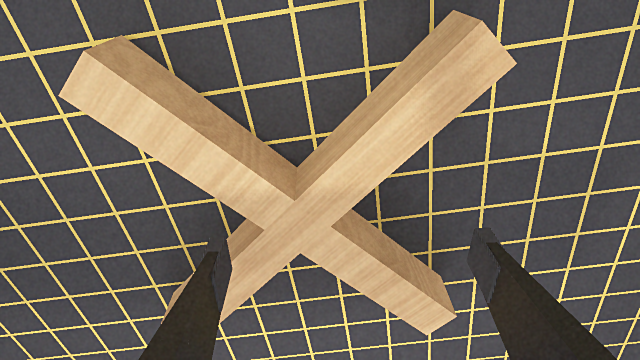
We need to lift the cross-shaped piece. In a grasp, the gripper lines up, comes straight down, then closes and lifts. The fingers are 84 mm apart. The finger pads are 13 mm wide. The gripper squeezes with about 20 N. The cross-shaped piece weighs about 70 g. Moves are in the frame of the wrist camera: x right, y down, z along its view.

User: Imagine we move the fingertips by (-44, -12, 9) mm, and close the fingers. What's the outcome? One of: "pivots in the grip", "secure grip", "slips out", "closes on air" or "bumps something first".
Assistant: bumps something first

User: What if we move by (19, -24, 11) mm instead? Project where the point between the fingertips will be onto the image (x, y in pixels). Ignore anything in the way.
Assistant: (398, 180)

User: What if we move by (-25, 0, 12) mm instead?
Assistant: (280, 243)

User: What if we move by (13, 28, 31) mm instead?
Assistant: (374, 299)

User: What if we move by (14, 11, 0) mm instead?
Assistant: (391, 279)

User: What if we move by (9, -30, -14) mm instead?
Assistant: (381, 159)

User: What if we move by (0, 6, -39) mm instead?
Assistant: (362, 303)
